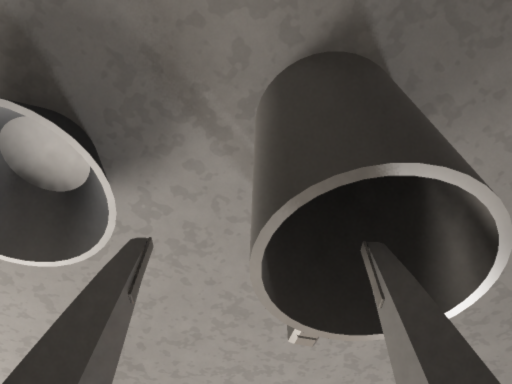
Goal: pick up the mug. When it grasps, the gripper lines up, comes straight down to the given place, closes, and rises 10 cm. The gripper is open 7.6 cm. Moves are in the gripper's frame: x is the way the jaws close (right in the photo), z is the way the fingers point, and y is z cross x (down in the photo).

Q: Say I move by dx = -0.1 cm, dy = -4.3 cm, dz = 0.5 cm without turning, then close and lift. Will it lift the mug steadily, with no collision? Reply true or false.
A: false

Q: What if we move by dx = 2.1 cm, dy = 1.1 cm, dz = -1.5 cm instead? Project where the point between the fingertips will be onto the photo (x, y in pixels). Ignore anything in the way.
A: [316, 296]

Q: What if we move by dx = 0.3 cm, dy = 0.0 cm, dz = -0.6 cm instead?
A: [266, 256]

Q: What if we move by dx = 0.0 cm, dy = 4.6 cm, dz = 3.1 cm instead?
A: [256, 265]

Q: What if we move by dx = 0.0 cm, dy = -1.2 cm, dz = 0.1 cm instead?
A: [257, 215]
